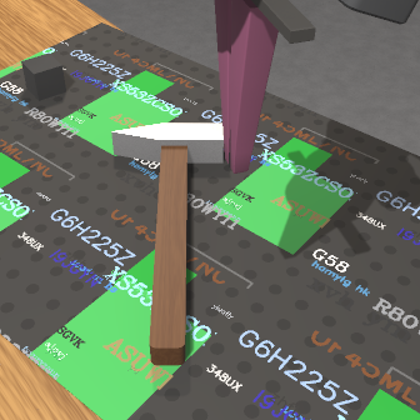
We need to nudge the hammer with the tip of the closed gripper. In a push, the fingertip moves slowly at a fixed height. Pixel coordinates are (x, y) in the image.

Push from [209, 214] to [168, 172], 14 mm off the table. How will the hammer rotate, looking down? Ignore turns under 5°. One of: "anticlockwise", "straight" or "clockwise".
clockwise
